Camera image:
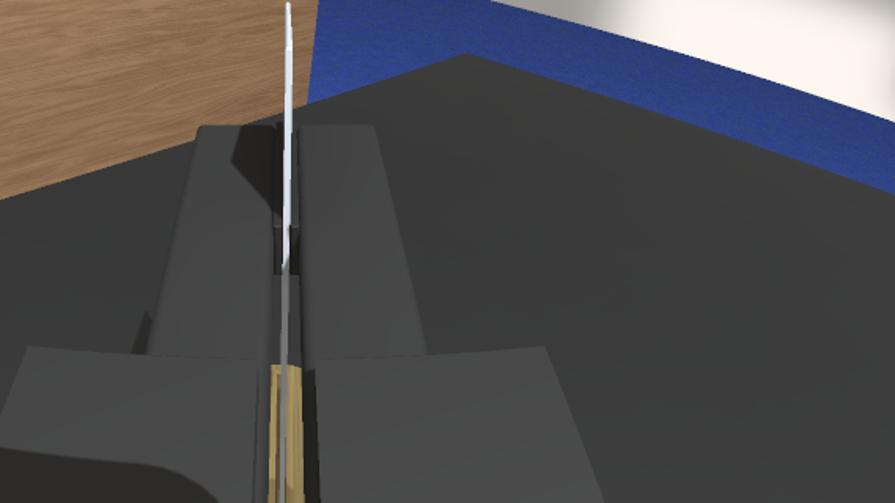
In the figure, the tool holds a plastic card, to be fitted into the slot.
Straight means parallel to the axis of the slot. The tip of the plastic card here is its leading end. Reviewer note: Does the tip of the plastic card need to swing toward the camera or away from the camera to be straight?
The tip needs to swing 6° away from the camera.

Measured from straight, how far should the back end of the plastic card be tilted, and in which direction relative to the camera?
6°, toward the camera

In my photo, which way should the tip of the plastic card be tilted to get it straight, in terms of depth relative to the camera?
Away from the camera
